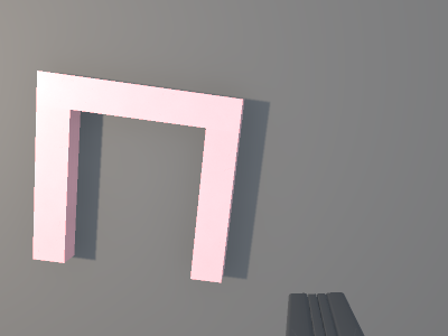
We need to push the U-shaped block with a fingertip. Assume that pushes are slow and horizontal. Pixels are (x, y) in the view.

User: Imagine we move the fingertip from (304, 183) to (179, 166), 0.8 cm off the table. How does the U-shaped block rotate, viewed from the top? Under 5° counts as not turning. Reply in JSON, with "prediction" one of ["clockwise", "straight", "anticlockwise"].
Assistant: {"prediction": "straight"}
